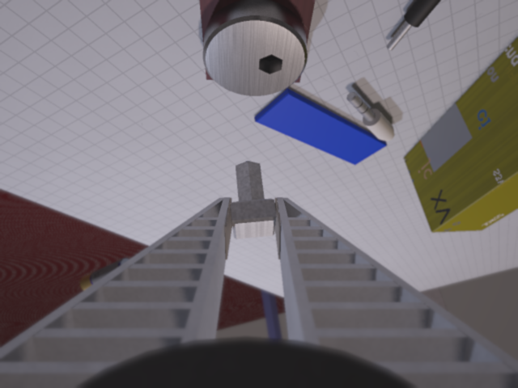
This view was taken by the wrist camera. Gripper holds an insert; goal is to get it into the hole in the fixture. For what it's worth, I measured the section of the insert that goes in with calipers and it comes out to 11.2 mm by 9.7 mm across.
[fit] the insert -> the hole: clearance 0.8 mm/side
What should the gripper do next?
Swing the insert's rear end 6 deg to the left, pivoting on its tip. Twist it 2 deg clockwise, as seen from its rear end. Move the insert 10 mm to the right and 8 mm away from the viewer. Then guide it straight in.
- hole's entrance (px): (270, 64)
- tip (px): (247, 167)
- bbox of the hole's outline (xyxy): [258, 54, 282, 73]
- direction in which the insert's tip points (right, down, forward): [-0.10, -0.87, 0.48]
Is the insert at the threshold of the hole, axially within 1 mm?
no
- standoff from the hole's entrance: 64 mm
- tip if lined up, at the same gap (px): (273, 177)
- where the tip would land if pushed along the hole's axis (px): (249, 52)
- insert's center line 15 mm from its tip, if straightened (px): (247, 201)
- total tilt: 6 deg
